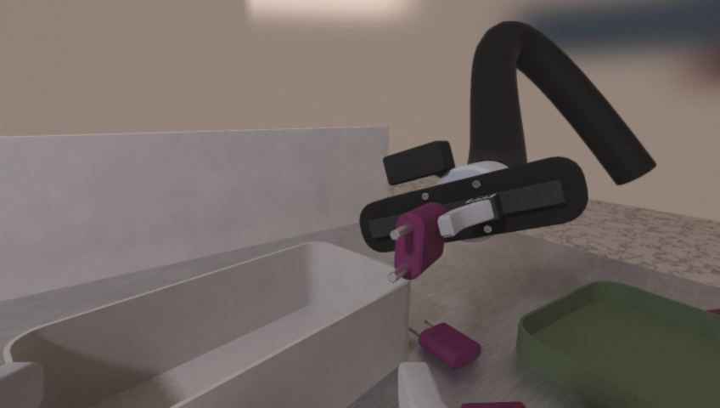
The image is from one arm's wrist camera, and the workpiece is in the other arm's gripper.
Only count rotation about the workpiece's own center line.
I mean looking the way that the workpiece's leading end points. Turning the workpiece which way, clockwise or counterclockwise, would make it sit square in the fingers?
Clockwise
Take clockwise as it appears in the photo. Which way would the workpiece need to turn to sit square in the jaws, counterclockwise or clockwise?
Counterclockwise
